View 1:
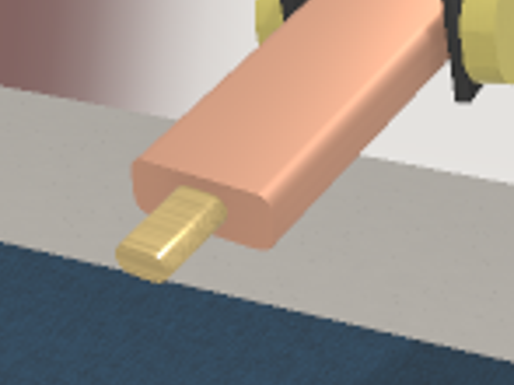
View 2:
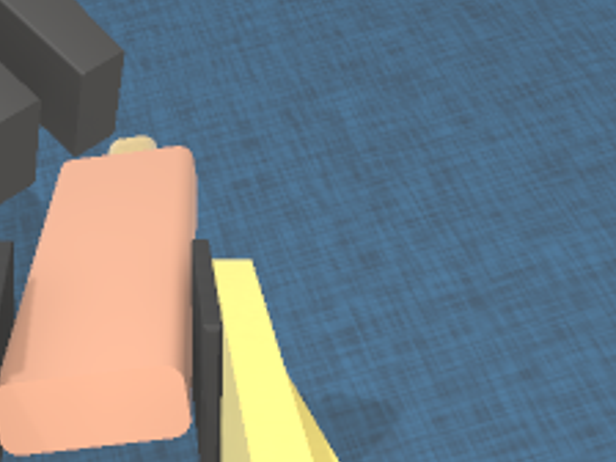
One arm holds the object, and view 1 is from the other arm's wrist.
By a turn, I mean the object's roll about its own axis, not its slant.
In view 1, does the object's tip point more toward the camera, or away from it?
toward

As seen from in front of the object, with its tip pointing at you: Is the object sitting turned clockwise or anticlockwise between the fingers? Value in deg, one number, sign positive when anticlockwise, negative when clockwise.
-9

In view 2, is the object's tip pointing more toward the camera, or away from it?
away
